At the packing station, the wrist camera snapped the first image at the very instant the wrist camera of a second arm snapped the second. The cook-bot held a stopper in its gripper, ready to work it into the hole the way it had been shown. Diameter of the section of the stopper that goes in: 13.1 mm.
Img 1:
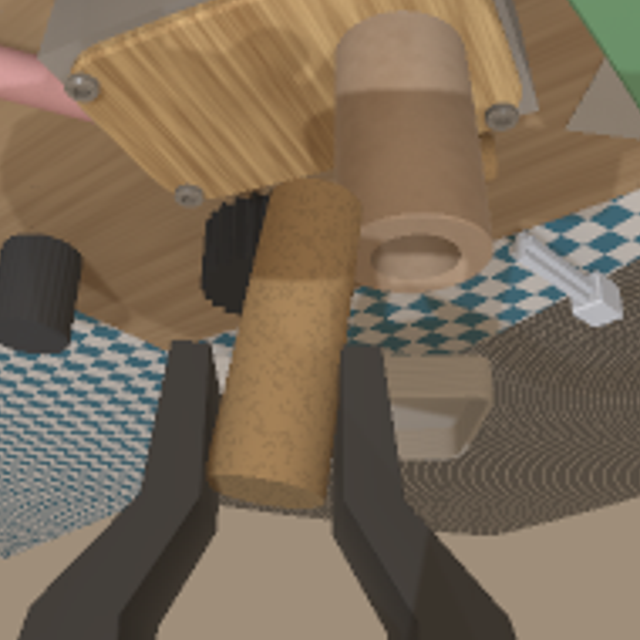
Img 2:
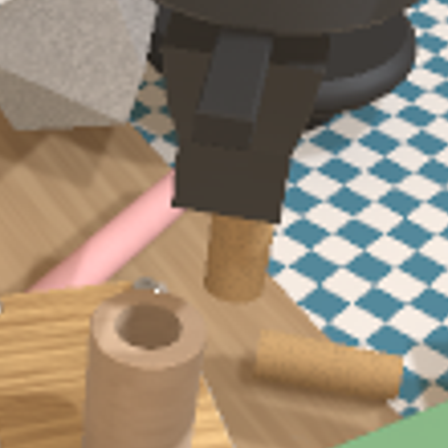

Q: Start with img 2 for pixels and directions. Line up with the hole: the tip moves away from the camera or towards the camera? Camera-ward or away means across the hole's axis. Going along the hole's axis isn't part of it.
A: Towards
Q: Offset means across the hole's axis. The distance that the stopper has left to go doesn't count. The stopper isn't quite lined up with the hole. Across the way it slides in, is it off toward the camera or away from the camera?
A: away
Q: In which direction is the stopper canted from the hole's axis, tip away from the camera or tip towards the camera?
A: Towards
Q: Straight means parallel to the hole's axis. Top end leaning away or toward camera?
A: away
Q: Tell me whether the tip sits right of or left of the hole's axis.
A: Right
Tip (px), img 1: (316, 205)
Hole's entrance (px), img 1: (415, 258)
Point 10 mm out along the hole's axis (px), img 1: (419, 318)
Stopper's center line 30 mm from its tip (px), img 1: (276, 422)
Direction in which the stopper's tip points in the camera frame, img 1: [0.16, -0.85, 0.50]
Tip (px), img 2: (233, 287)
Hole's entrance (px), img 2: (148, 326)
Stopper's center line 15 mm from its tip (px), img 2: (243, 223)
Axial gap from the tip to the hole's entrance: 1 mm
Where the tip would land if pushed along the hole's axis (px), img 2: (232, 291)
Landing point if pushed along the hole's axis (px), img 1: (316, 199)
